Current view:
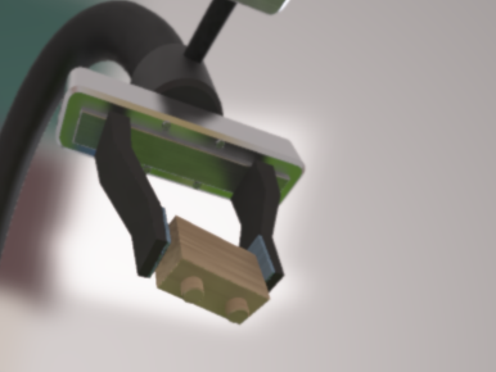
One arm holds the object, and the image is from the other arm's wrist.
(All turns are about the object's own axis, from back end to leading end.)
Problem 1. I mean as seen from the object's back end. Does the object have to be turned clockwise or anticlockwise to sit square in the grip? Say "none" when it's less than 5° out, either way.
Clockwise
